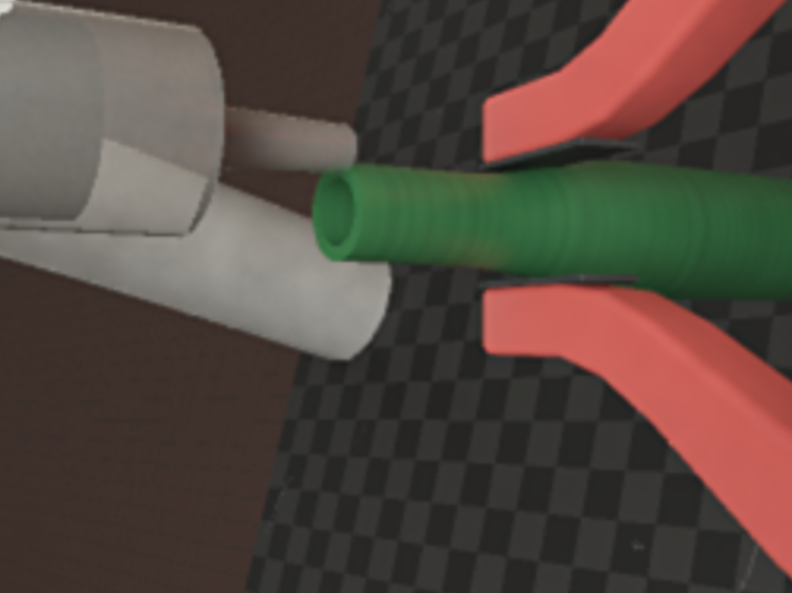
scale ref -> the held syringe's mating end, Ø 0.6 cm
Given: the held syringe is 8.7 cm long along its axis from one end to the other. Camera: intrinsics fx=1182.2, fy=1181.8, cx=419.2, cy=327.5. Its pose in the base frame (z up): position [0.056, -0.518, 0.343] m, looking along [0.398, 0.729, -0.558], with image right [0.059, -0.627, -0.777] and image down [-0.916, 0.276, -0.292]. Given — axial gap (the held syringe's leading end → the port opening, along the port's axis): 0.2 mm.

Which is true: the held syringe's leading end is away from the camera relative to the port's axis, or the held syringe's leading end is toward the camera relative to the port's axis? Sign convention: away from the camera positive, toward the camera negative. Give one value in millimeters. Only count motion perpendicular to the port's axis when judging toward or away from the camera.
-1
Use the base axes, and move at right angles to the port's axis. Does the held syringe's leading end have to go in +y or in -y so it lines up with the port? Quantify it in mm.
+y, 3 mm
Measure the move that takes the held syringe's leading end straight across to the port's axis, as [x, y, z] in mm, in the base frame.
[-5.2, 3.5, -1.9]
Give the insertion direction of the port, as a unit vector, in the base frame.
[0.27, -0.11, -0.96]
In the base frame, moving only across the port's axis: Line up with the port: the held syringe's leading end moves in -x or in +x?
-x
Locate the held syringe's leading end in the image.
(344, 148)
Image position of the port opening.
(336, 211)
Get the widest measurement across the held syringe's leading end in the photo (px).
47 px
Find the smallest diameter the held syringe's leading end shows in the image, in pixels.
23 px
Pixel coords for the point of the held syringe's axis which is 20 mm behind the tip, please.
(157, 130)
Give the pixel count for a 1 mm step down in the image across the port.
9.7
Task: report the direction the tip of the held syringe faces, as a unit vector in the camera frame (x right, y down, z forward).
[0.83, 0.00, 0.56]
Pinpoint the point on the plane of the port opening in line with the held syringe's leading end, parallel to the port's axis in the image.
(346, 149)
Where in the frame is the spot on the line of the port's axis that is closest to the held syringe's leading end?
(335, 211)
